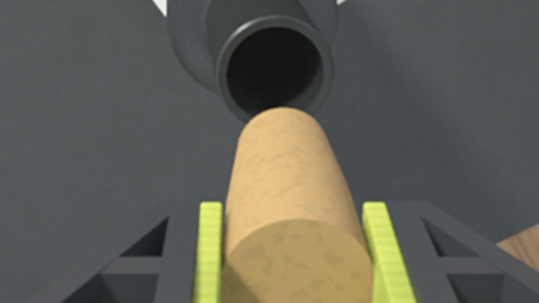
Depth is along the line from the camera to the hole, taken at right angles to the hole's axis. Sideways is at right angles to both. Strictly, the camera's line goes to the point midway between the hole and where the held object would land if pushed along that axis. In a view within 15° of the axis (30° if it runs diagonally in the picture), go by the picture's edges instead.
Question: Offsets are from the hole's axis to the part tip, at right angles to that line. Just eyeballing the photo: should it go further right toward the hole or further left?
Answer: It should go further right.
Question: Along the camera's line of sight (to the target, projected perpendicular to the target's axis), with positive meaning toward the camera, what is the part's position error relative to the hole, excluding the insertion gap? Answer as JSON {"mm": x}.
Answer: {"mm": -2.2}
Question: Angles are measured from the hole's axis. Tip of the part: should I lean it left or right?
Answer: Left.
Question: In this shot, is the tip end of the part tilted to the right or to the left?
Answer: It's tilted to the right.
